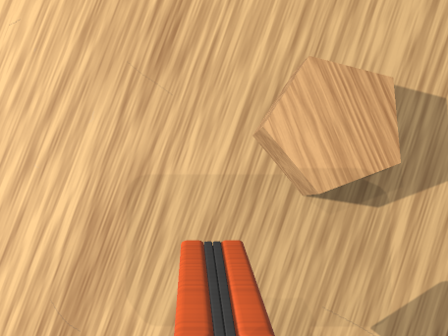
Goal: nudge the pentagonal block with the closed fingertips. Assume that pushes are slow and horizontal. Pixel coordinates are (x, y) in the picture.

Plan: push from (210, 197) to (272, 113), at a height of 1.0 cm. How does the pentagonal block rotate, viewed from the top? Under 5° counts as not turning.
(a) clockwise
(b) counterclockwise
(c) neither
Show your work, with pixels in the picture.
In the picture, it goes mostly up.
The center of mass is at (327, 127).
The push's line passes left of the center of mass.
Pushing up, left of the center of mass, turns it clockwise.
Answer: a
